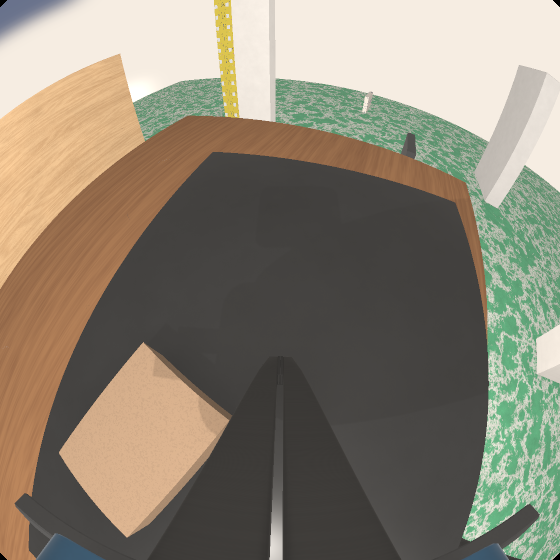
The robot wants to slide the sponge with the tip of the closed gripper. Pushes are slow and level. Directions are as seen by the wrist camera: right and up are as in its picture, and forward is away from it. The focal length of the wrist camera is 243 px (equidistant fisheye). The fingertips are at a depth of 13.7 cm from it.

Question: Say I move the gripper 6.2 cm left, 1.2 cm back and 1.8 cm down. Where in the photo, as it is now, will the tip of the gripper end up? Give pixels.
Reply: (175, 389)

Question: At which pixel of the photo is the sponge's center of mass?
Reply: (140, 444)

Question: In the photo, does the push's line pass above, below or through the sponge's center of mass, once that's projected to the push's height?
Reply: Above it

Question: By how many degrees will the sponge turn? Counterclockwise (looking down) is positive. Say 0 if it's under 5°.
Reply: 12

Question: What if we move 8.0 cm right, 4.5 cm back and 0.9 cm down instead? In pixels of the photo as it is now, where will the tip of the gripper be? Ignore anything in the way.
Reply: (442, 392)
